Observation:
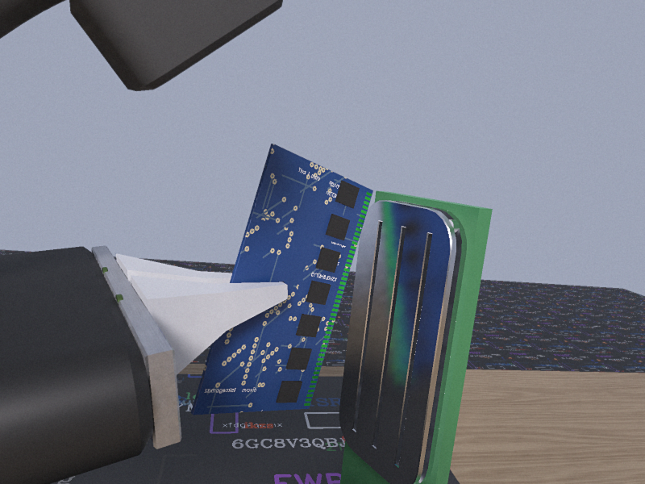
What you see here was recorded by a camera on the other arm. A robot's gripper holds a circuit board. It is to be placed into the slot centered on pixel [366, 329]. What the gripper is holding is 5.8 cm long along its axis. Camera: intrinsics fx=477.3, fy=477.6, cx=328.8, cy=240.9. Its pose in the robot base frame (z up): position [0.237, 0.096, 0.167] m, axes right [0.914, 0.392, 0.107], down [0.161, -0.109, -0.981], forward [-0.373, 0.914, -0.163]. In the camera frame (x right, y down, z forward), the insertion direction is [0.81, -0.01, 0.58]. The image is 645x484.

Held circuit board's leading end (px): (340, 298)
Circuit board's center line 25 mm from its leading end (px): (298, 290)
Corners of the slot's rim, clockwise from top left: (378, 226), (381, 227), (355, 426), (353, 424)
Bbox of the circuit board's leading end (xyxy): [308, 195, 372, 402]
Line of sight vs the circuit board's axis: 42°
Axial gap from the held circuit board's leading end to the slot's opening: 14 mm
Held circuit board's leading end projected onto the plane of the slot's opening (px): (365, 296)
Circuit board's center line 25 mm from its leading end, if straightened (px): (290, 303)
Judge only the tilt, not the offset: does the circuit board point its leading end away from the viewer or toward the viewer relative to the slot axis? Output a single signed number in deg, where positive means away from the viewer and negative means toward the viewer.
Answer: 13
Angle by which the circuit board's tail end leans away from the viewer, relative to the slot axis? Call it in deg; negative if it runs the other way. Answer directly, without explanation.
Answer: -13
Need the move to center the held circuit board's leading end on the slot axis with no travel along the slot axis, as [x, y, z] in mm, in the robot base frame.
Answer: [3.0, -1.8, -14.6]
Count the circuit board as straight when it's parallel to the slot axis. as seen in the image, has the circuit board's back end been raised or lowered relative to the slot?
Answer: it's been raised.
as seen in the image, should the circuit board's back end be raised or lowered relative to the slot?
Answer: it should be lowered.
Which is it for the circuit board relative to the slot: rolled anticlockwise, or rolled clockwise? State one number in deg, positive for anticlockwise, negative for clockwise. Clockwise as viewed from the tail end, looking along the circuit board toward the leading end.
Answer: 1
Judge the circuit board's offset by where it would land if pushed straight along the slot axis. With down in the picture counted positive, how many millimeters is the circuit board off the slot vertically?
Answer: -15 mm
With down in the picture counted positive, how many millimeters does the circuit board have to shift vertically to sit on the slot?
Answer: 15 mm
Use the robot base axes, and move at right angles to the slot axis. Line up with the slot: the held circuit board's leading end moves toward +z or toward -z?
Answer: -z
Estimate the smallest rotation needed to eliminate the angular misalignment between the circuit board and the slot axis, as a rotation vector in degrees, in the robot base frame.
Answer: [12, -8, -8]
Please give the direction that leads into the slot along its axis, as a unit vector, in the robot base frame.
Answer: [0.53, 0.85, 0.00]
